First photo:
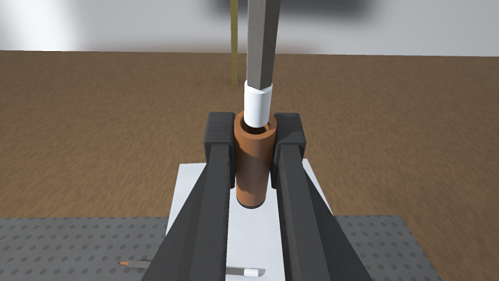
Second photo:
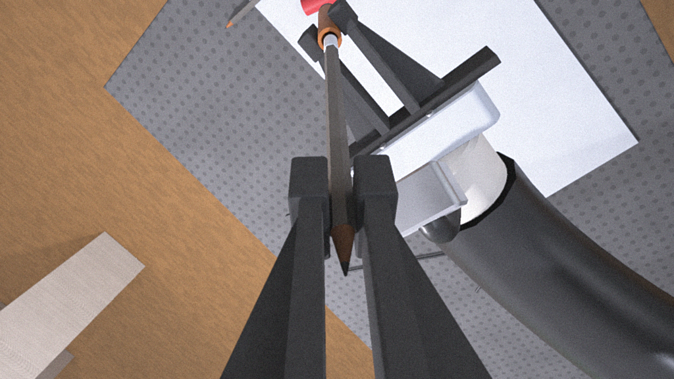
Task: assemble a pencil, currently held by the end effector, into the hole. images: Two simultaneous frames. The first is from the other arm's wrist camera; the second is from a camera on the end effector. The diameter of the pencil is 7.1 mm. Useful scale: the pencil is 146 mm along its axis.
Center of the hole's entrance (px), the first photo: [255, 122]
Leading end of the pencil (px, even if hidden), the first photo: [256, 120]
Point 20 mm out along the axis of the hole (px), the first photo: [259, 66]
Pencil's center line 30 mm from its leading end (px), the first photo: [262, 22]
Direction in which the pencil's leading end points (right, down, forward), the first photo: [-0.02, 0.64, 0.77]
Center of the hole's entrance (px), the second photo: [330, 40]
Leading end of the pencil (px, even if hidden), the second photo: [330, 40]
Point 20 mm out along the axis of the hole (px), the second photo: [330, 54]
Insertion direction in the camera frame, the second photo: [-0.04, -0.65, 0.76]
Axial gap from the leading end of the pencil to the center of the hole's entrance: 1.1 mm
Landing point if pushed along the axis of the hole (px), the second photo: [330, 40]
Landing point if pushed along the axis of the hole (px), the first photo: [256, 123]
